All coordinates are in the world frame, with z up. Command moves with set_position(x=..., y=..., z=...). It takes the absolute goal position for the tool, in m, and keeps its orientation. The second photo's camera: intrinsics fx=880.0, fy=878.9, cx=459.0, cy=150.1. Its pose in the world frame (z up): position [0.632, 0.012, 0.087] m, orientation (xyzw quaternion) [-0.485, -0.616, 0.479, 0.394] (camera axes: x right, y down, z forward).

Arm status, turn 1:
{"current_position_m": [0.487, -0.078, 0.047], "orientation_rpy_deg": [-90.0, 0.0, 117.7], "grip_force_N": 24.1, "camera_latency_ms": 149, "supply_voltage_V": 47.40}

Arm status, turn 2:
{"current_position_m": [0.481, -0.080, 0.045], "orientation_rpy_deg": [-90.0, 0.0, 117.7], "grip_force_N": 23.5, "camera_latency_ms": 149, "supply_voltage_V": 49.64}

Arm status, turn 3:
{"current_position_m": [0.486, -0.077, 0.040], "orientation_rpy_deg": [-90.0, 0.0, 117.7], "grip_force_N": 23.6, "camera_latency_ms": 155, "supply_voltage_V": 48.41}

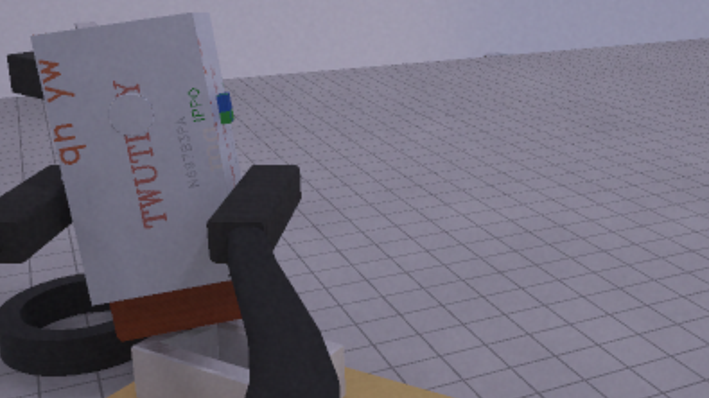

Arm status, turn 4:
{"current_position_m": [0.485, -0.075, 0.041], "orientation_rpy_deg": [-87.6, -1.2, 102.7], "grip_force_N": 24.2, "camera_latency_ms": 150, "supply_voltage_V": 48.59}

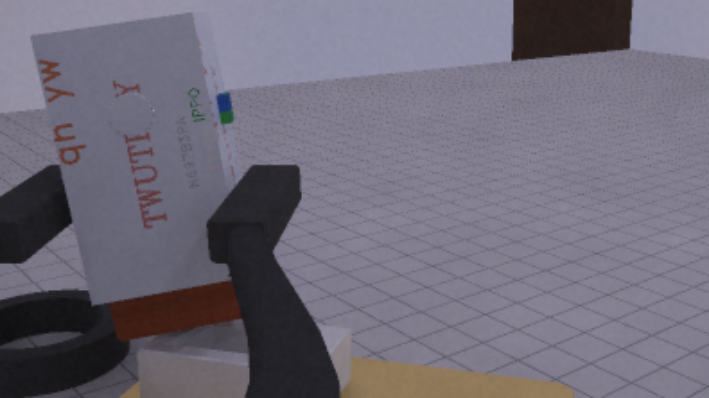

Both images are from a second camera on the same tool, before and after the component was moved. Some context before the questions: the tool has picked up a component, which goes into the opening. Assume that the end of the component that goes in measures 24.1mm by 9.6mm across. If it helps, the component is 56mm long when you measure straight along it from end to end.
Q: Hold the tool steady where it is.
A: set_position(x=0.485, y=-0.075, z=0.041)
